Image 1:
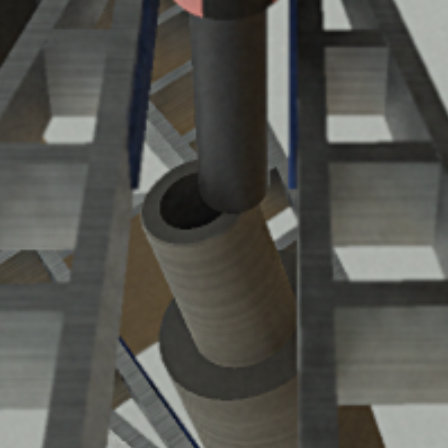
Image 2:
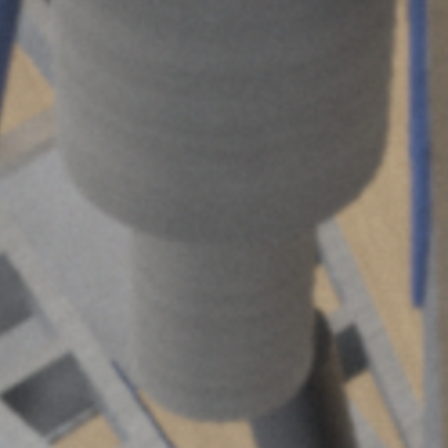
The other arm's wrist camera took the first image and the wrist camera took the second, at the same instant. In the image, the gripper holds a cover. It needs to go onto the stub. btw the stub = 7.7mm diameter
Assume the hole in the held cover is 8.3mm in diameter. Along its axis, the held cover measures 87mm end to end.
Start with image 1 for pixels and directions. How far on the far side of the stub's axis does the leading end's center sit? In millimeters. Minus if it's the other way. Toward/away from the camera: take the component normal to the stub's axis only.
0
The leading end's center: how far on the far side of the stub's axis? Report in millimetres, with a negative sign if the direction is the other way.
0
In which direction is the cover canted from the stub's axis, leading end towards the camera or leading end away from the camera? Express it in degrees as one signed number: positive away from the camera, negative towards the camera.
7
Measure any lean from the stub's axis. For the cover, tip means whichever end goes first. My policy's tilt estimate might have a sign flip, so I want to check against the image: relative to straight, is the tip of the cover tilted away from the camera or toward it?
The tip is tilted away from the camera.
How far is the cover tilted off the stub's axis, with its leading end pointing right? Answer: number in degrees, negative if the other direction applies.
-14
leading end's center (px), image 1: (195, 199)
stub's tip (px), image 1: (233, 184)
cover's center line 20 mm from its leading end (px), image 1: (241, 311)
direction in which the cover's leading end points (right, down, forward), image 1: [-0.21, -0.78, -0.59]
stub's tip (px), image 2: (279, 342)
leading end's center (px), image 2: (220, 354)
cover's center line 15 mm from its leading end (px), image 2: (222, 202)
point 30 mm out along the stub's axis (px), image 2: (213, 98)
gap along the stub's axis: 2 mm
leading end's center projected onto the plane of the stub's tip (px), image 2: (224, 366)
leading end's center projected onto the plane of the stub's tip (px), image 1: (195, 190)
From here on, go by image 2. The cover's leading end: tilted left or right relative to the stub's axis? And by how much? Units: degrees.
12° left
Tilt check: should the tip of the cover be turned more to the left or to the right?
right
